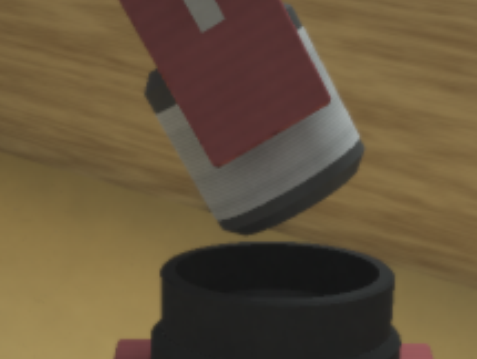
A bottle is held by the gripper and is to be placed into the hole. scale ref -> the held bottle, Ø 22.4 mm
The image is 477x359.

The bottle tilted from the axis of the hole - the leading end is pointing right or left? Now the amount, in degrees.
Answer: right, 30.5 degrees
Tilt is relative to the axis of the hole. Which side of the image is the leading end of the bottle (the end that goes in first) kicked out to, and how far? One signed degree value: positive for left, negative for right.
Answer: -30.5°
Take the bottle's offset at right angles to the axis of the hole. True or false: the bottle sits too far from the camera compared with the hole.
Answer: True
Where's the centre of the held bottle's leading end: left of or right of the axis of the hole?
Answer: right
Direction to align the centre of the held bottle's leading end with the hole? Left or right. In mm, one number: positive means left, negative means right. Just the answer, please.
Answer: 2.7
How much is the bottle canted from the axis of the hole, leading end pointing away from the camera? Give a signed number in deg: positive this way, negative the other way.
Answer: -0.6
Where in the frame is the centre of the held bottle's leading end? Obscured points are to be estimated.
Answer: (298, 200)
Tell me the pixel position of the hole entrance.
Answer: (277, 268)
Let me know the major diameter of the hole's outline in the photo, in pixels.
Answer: 204 px
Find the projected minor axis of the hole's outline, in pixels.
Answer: 54 px
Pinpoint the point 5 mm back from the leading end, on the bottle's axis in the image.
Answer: (281, 168)
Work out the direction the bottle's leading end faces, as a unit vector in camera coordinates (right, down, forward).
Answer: [0.49, 0.81, 0.32]
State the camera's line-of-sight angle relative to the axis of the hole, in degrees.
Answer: 74.8 degrees
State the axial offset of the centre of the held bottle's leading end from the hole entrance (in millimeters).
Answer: 9.0 mm
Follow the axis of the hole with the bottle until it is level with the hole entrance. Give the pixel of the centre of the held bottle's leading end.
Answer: (296, 264)
